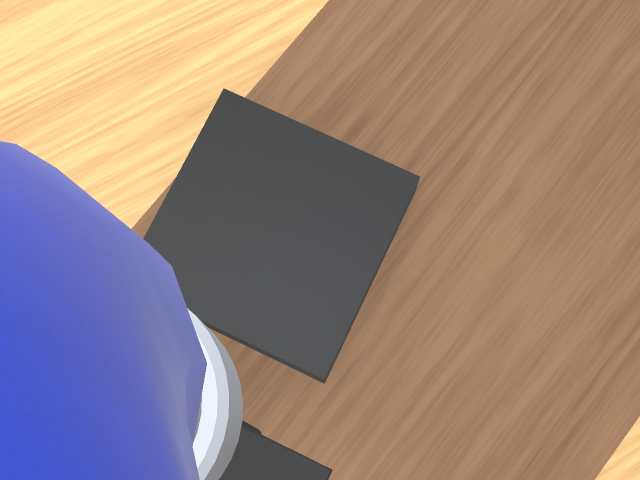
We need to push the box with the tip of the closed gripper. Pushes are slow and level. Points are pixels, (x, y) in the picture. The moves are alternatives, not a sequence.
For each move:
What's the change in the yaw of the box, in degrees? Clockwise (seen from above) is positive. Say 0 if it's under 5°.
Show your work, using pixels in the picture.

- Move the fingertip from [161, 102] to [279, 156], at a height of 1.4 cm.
Center of mass: [273, 235]
Looking along the push, its line passes 3.2 cm left of the center of mass.
Pushing on the left turns it clockwise.
Answer: 22

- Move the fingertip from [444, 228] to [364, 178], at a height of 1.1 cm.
Center of mass: [273, 235]
Looking along the push, its line passes 4.2 cm right of the center of mass.
Pushing on the right turns it counterclockwise.
Answer: -20

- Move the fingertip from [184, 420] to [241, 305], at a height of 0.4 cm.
Center of mass: [273, 235]
The line of the push goes through the center of mass.
That leaves almost no lever to turn it.
Answer: 0

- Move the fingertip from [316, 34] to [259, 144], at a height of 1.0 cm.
Center of mass: [273, 235]
Looking along the push, its line passes 2.4 cm right of the center of mass.
Pushing on the right turns it counterclockwise.
Answer: -7

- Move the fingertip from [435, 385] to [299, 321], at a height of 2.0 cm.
Center of mass: [273, 235]
Looking along the push, its line passes 2.9 cm left of the center of mass.
Pushing on the left turns it clockwise.
Answer: 13

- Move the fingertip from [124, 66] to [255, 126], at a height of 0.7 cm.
Center of mass: [273, 235]
Looking along the push, its line passes 4.1 cm left of the center of mass.
Pushing on the left turns it clockwise.
Answer: 15
